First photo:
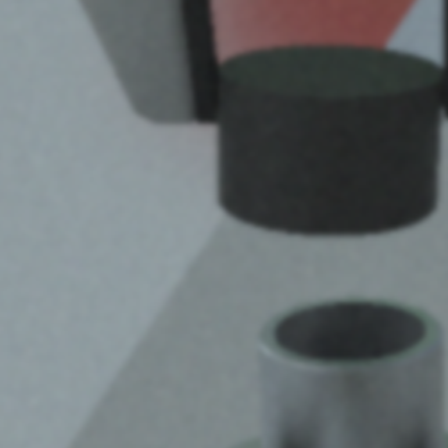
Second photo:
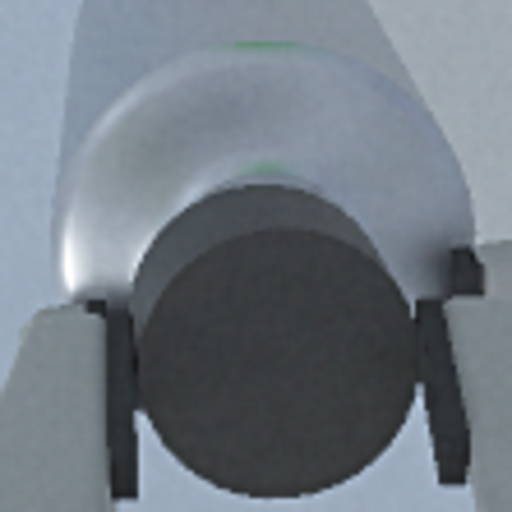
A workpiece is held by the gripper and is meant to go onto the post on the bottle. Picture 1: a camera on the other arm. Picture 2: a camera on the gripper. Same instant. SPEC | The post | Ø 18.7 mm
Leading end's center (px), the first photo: (327,202)
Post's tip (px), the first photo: (349,330)
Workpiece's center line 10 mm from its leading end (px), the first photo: (329,106)
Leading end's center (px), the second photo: (259,311)
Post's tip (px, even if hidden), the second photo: (277,317)
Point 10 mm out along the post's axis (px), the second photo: (284,356)
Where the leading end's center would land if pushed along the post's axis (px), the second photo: (251,267)
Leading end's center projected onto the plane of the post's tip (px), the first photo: (331,312)

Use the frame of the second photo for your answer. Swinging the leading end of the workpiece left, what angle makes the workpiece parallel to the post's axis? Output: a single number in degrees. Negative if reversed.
-3

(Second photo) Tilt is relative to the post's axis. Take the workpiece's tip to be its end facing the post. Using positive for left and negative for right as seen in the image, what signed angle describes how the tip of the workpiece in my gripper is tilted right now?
3°

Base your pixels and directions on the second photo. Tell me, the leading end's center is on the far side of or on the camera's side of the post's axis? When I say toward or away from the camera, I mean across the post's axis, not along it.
Camera's side

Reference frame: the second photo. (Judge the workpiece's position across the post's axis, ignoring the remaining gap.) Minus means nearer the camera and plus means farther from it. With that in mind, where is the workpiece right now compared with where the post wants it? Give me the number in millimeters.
-5.1 mm
